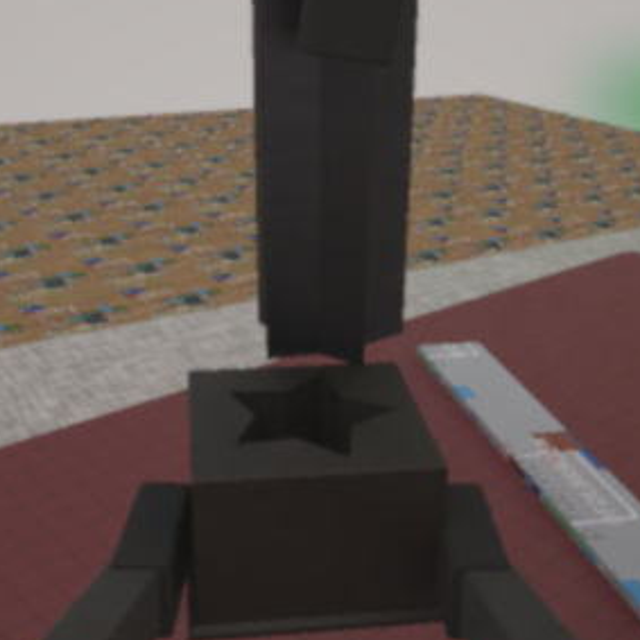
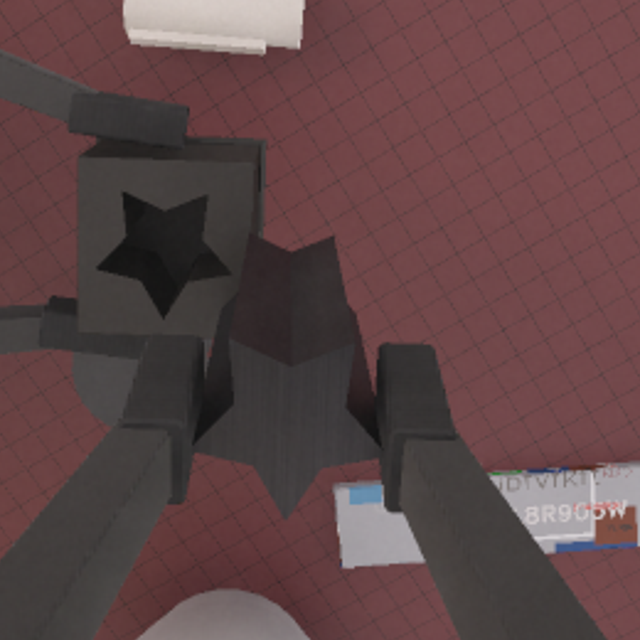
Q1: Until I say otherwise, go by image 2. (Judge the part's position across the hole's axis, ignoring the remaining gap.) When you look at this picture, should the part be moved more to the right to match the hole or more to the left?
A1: left
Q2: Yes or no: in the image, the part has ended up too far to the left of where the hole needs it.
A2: No
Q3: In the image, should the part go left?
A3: Yes
